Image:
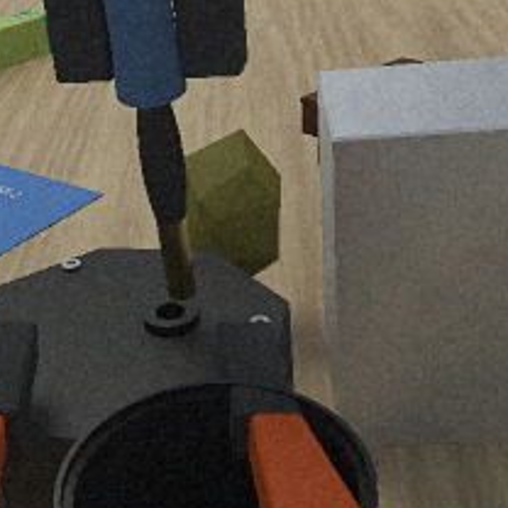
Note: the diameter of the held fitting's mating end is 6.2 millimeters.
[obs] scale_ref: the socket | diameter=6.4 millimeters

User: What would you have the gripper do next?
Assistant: Tilt the held fitting's rear end 9° away from the camera, pivoting on its lower end. Move the held fitting 3.1 mm left and 1.6 mm away from the camera. Then slide it straight in.
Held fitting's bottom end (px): (182, 291)
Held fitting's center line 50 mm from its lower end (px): (150, 85)
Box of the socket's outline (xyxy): [155, 302, 184, 319]
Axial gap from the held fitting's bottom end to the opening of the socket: 5.6 mm
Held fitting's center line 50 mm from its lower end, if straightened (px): (156, 67)
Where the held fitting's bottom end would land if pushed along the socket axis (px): (184, 313)
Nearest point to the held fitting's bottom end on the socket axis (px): (167, 289)
